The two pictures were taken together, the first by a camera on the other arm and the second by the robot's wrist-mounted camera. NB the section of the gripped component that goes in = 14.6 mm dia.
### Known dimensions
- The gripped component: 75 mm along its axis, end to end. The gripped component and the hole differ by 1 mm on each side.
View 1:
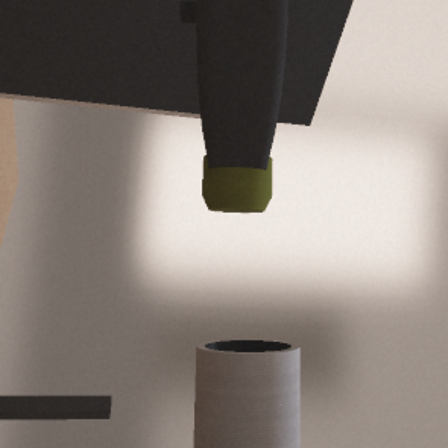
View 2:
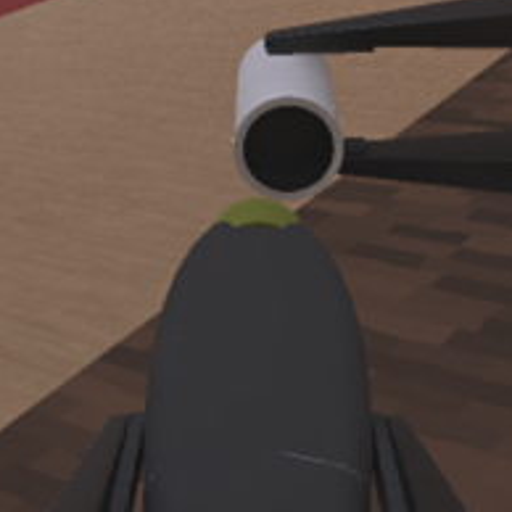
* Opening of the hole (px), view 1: (248, 345)
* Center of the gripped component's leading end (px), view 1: (236, 210)
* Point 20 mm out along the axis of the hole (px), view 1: (249, 240)
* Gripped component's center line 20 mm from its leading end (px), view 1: (239, 116)
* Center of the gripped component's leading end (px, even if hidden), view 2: (257, 233)
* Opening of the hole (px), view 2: (288, 149)
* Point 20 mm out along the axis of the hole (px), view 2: (291, 199)
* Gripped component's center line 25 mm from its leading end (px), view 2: (257, 323)
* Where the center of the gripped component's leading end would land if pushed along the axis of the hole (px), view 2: (258, 162)
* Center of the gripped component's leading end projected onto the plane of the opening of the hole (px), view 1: (234, 341)

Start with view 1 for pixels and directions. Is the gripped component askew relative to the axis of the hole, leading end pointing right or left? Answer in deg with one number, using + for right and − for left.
-1

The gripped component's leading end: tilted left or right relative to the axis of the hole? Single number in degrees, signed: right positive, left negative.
-1

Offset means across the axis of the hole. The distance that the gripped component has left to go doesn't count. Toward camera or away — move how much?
5.4 mm toward the camera.

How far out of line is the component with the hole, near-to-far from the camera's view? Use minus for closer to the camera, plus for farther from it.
+5.4 mm

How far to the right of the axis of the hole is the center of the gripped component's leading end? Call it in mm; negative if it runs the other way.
-2.7

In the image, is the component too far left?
Yes

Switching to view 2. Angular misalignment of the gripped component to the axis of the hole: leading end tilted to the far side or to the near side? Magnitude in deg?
Far side, 1°

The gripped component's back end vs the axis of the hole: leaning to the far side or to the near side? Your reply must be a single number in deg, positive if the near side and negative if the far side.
1
